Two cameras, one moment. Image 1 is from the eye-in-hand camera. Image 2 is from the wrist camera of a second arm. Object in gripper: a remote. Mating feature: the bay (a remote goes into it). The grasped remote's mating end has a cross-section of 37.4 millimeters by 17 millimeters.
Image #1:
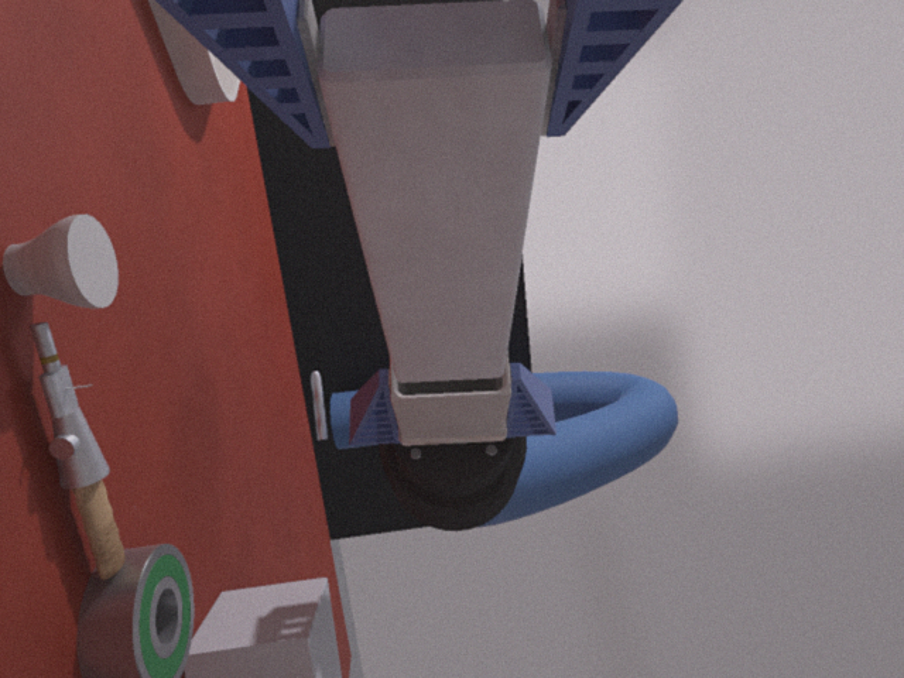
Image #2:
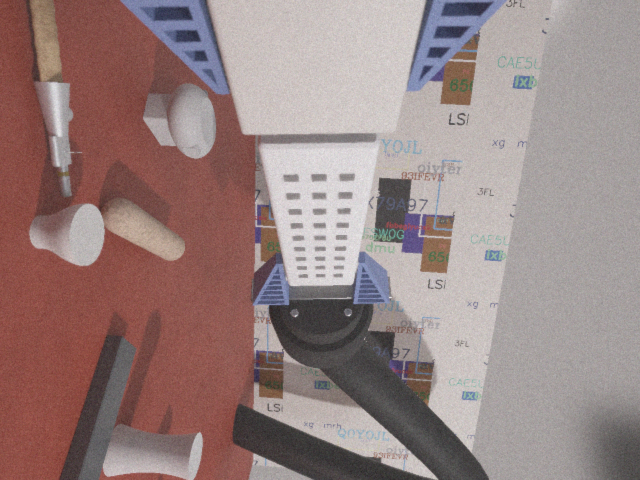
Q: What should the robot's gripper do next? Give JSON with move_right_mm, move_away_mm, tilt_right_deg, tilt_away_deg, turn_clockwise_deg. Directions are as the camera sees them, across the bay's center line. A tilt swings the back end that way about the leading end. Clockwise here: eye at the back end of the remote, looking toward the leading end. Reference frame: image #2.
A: {"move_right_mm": 0.0, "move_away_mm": 0.0, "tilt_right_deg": 0, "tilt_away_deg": 0, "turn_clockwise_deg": 0}
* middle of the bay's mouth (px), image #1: (449, 369)
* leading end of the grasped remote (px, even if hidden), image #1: (449, 358)
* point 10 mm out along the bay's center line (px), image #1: (449, 358)
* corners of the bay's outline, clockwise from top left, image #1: (397, 349), (499, 344), (503, 389), (397, 394)
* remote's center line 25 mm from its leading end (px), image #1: (447, 326)
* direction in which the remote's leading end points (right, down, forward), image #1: [0.02, 0.43, 0.90]
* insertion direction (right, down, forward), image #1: [0.02, 0.43, 0.90]
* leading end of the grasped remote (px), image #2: (318, 123)
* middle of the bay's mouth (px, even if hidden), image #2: (318, 102)
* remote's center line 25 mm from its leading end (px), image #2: (319, 169)
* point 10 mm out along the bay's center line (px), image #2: (318, 124)
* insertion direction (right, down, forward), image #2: [-0.01, -0.41, -0.91]
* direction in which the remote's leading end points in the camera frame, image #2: [-0.01, -0.41, -0.91]
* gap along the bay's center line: 0.009 m
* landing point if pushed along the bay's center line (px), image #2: (318, 102)
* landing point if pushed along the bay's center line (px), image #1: (449, 369)
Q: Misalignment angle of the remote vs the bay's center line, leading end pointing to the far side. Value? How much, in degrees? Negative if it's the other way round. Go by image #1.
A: 0
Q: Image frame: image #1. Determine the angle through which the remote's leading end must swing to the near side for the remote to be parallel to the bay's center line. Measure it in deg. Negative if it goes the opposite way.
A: 0
